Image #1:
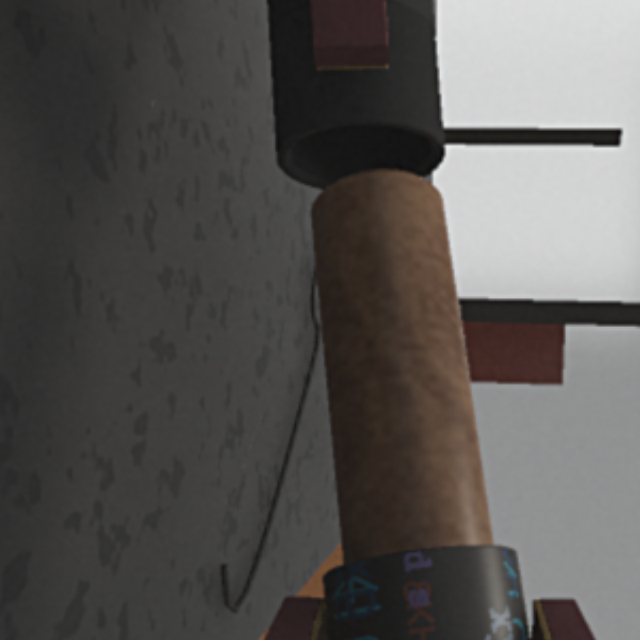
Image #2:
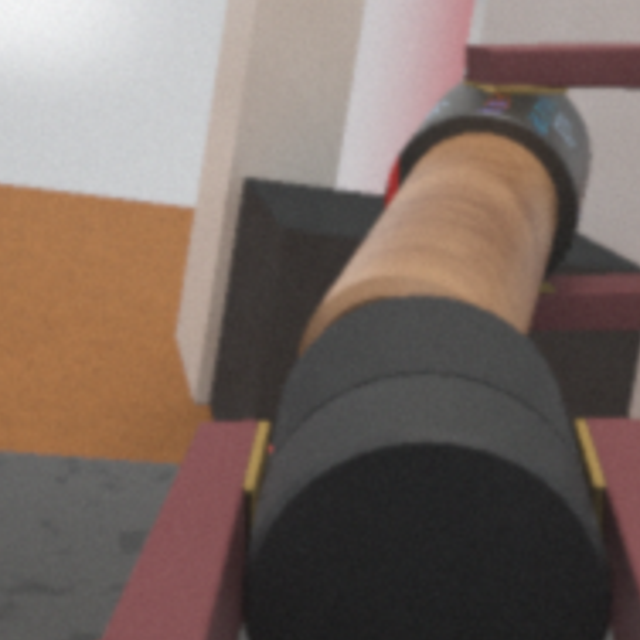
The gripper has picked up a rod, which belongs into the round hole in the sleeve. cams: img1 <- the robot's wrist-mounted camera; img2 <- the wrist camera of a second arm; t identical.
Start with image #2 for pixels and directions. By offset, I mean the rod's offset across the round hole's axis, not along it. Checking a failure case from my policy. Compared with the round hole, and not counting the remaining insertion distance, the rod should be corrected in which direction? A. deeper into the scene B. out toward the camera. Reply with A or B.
A
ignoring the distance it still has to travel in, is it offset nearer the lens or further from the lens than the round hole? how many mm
nearer the lens, 3 mm
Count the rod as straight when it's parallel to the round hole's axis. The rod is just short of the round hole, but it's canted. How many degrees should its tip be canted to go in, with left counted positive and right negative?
-11°
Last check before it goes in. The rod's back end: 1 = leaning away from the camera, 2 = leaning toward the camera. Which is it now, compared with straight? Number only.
2
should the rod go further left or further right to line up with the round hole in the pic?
further right
